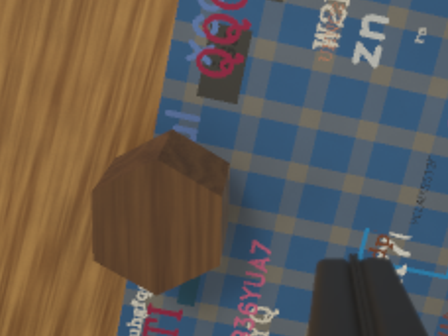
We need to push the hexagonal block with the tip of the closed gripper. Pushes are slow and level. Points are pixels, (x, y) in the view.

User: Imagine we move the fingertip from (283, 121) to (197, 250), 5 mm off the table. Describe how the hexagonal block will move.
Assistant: It slides, and turns clockwise by about 50° (seen from above).
